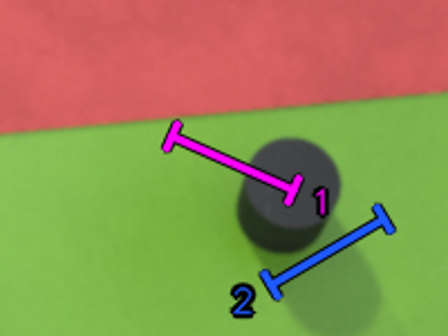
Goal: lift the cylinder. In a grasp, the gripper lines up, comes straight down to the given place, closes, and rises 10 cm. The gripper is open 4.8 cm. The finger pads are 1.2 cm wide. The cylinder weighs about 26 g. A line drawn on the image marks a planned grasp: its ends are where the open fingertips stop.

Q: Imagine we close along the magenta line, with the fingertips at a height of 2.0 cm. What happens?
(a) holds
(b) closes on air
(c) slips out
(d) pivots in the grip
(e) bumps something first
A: e
